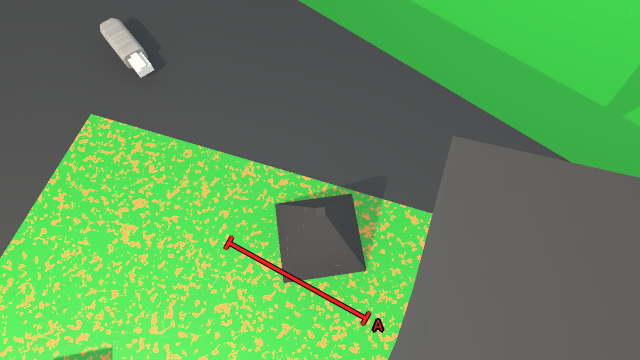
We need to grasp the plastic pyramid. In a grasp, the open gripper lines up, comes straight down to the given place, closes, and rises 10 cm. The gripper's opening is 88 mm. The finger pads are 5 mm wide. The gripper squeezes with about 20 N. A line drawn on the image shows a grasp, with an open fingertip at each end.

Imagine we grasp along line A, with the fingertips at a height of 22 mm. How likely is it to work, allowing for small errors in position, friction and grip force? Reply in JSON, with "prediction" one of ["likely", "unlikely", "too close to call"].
{"prediction": "unlikely"}
